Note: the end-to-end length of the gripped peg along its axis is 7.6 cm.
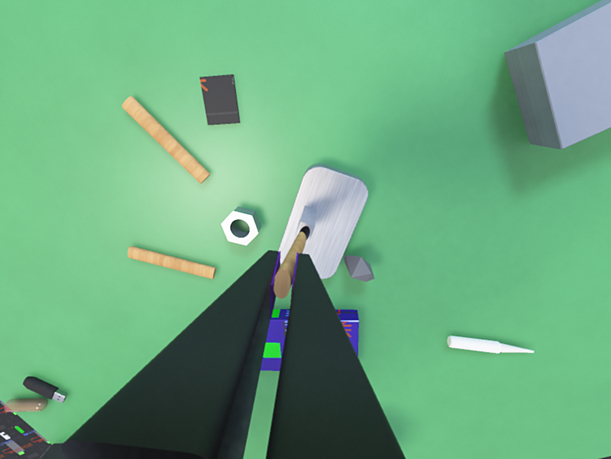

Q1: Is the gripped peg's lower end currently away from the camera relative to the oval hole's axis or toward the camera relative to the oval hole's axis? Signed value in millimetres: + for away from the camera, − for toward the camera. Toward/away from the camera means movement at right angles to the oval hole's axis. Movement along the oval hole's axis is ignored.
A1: -0.1
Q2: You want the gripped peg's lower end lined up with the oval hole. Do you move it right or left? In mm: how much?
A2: 1.2 mm right
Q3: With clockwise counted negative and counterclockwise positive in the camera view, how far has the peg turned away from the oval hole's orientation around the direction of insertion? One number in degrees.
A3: +14°
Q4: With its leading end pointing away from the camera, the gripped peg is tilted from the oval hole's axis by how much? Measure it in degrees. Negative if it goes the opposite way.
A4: 11
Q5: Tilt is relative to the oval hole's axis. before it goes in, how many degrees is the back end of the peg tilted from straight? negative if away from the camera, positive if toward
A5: +11°
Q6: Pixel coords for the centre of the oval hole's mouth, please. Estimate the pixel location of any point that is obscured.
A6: [304, 234]
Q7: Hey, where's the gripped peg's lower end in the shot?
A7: [300, 241]
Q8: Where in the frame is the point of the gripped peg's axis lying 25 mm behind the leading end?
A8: [296, 250]
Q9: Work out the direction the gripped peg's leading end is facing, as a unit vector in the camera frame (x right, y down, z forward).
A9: [0.08, -0.17, 0.98]
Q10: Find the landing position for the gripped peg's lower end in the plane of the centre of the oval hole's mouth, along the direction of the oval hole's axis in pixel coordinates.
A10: [302, 233]
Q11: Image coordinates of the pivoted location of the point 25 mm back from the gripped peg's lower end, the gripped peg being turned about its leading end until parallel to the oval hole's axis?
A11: [296, 259]
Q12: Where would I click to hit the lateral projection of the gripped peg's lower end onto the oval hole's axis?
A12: [302, 241]
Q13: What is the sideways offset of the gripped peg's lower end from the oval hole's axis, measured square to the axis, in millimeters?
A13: 1.2
